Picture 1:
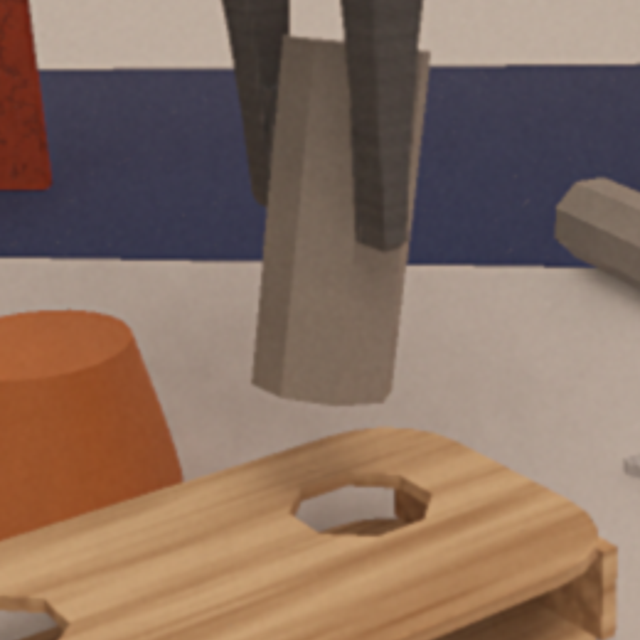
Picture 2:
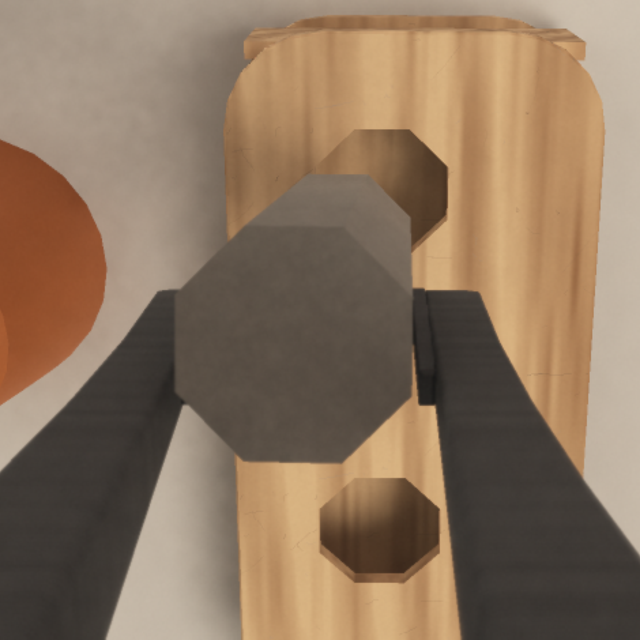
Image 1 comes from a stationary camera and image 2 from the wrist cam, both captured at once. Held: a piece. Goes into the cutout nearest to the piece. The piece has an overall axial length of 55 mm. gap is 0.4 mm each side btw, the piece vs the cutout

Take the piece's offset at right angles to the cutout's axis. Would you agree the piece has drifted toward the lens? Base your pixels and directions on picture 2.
No
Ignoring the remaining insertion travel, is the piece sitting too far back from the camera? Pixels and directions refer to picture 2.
Yes.
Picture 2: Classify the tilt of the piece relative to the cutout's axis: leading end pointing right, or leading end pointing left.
right
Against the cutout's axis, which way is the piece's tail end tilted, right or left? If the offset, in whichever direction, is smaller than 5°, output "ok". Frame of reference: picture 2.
ok
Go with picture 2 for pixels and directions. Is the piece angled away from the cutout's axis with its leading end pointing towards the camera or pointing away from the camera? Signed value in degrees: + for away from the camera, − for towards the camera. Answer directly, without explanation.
+12
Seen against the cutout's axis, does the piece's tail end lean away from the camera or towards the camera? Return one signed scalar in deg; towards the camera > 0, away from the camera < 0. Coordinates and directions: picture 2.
+12
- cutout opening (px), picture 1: (361, 503)
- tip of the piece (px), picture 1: (322, 387)
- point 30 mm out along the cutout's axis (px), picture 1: (352, 332)
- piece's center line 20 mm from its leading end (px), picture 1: (334, 265)
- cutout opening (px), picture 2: (381, 193)
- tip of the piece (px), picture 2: (337, 246)
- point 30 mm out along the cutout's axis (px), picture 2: (383, 262)
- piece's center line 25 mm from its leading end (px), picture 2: (322, 279)
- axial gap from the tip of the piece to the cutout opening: 19.0 mm
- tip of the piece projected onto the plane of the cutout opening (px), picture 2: (341, 204)
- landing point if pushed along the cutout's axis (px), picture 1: (328, 492)
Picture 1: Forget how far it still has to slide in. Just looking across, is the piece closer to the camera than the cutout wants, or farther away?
farther away
